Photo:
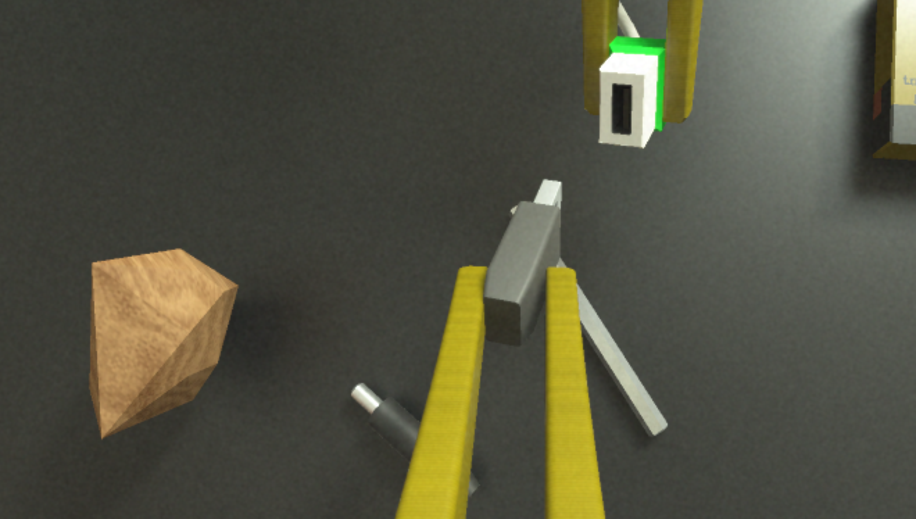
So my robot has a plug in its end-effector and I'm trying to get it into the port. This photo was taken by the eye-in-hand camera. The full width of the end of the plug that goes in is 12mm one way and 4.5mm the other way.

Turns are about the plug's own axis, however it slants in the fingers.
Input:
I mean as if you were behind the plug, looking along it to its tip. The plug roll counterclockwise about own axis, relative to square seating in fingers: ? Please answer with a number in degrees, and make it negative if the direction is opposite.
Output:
0.8

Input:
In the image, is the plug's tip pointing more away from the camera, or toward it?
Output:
Away
